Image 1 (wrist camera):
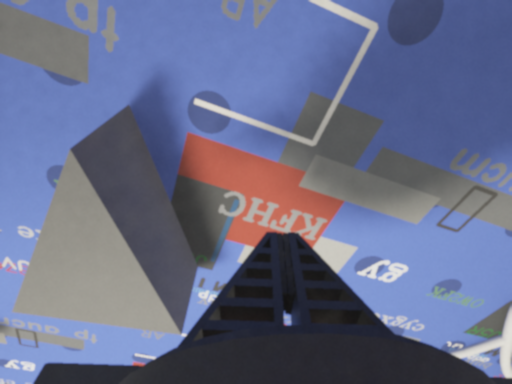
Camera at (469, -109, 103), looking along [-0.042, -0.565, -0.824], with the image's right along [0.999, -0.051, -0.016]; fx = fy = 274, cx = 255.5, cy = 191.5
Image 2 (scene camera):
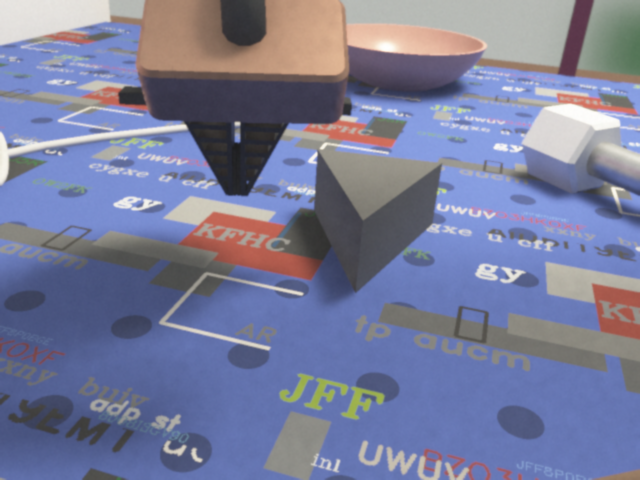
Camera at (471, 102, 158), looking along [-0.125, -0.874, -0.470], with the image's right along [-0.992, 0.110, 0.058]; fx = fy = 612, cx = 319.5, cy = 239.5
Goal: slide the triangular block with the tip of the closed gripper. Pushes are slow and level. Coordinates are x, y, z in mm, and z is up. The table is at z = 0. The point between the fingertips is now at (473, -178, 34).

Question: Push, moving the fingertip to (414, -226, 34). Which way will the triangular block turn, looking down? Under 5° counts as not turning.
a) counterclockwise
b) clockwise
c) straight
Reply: b

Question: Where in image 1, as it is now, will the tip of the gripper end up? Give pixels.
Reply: (151, 321)

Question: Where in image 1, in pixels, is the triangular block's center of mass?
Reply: (115, 246)

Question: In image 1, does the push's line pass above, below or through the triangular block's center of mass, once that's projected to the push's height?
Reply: Below it

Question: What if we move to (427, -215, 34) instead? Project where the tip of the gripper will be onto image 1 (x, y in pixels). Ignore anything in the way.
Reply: (174, 305)

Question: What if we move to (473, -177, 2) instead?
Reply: (276, 189)
